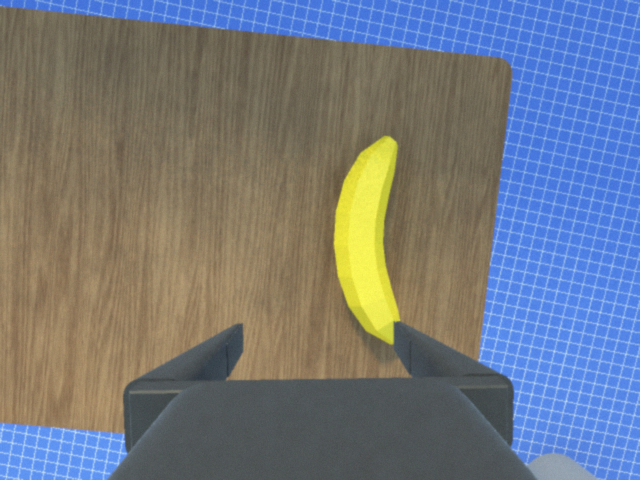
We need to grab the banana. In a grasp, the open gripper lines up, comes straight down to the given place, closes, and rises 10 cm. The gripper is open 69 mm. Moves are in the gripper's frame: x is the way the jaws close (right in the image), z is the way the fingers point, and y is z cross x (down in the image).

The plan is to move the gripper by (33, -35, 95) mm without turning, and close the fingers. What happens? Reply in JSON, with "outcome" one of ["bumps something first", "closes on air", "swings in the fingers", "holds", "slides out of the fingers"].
{"outcome": "holds"}

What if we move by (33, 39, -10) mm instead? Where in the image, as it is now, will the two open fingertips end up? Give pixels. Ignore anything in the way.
(315, 431) and (472, 429)
